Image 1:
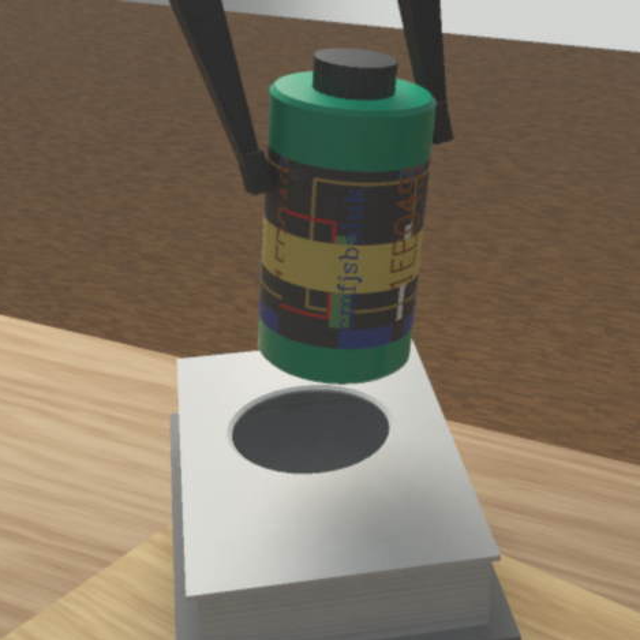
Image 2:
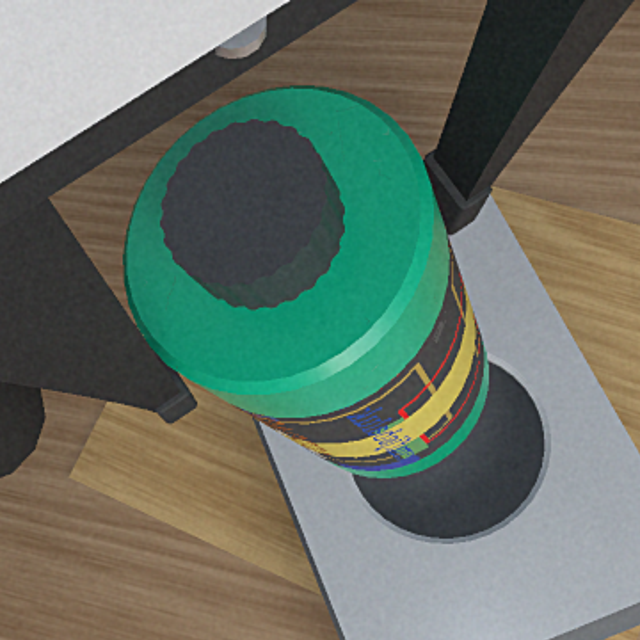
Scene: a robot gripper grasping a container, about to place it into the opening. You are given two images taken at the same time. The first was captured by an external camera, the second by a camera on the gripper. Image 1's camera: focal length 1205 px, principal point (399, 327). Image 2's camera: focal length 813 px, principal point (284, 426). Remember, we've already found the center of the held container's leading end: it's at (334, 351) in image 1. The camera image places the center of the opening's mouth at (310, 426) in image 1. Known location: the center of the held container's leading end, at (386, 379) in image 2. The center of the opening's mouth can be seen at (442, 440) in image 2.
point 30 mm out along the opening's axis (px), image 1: (307, 367)
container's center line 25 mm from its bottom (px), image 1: (338, 295)
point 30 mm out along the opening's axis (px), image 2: (438, 416)
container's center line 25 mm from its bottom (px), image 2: (368, 357)
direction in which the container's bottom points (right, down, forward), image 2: [0.33, 0.20, 0.92]
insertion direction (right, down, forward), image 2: [0.23, 0.28, 0.93]
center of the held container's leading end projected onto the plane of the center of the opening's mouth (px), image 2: (400, 419)
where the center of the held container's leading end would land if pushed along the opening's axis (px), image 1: (338, 440)

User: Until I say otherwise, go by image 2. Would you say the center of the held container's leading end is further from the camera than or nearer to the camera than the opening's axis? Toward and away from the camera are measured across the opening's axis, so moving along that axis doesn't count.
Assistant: further

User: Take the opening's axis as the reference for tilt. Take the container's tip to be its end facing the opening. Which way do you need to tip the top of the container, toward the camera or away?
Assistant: away

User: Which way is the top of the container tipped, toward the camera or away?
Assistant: toward

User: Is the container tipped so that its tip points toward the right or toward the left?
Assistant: Its tip points toward the right.
